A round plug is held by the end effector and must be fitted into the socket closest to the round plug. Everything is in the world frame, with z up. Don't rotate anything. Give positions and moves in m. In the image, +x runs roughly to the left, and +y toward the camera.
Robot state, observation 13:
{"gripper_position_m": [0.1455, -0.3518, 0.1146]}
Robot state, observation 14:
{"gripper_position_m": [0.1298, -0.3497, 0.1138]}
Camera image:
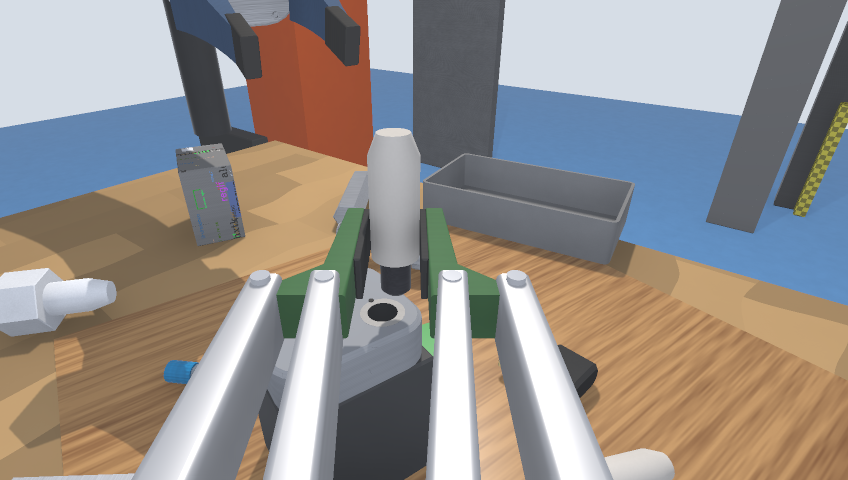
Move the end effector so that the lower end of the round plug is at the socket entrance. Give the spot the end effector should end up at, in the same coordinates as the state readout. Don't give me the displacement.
[0.1348, -0.3512, 0.1034]

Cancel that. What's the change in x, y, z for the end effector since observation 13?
[-0.0157, 0.0021, -0.0008]

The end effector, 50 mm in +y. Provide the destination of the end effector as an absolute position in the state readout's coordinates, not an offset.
[0.1298, -0.2997, 0.1138]
